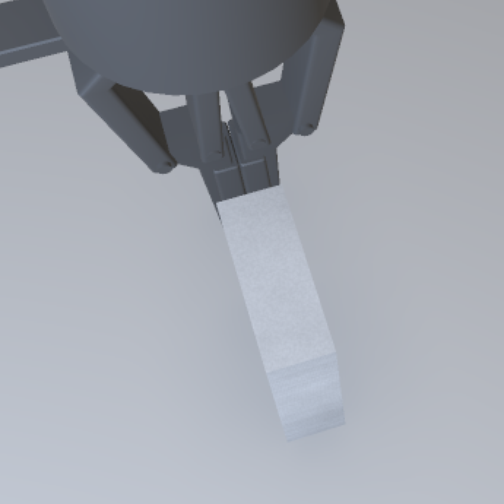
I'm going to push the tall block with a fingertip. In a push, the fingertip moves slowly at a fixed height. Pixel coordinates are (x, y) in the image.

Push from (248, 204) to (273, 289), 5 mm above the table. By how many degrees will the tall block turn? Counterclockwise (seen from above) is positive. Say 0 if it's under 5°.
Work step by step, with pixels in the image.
In the image, it goes mostly down.
The center of mass is at (284, 320). Projected to the push's height, it's at (292, 353).
The push's line passes through the center of mass.
Pushing down, through the center of mass, slides it with almost no turn.
Answer: 0
